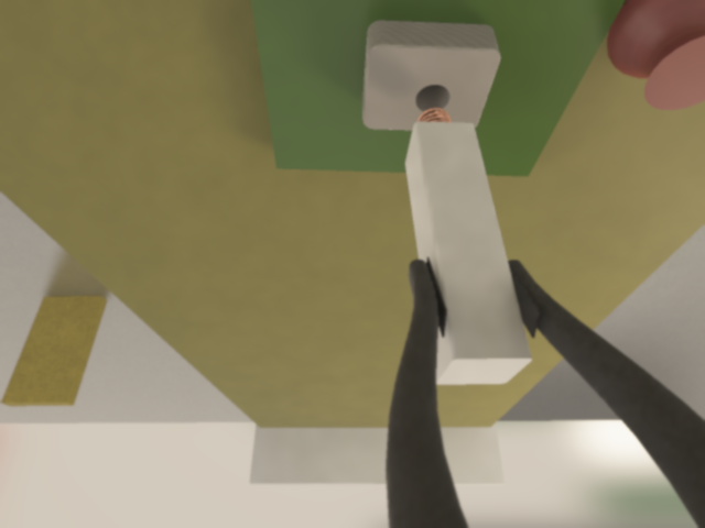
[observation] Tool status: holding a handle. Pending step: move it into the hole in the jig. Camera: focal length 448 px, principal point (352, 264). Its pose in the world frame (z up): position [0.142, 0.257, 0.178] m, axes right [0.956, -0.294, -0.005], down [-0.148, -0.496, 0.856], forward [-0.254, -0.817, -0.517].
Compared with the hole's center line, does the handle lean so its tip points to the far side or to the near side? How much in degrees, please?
0°
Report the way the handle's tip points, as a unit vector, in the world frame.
[-0.04, -0.01, -1.00]
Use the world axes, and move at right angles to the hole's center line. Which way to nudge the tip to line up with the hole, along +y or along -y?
+y
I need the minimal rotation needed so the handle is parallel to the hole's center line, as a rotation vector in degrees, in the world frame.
[0, -2, 0]
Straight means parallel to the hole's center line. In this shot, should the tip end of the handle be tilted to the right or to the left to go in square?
It should be tilted to the right.
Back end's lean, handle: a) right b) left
a
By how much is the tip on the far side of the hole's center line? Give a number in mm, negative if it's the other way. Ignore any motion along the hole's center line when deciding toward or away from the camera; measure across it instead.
4
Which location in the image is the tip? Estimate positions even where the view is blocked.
(433, 120)
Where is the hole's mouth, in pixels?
(432, 99)
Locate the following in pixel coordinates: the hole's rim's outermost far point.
(434, 112)
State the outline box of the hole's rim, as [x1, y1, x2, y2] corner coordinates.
[415, 84, 449, 112]
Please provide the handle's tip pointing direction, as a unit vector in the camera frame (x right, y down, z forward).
[-0.03, -0.85, 0.53]
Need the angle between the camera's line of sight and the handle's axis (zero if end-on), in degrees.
42
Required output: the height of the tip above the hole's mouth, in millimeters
10
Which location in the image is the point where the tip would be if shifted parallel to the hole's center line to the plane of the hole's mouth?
(431, 106)
